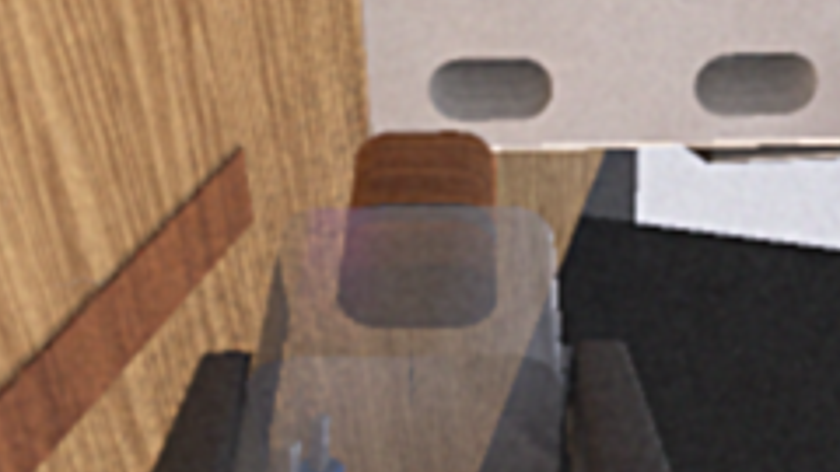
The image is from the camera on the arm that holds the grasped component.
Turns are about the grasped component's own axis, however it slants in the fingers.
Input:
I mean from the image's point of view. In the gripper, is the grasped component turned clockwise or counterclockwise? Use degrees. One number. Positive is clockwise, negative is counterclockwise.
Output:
0
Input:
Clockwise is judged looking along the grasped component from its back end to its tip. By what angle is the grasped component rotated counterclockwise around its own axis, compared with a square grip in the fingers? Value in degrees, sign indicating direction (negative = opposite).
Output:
0
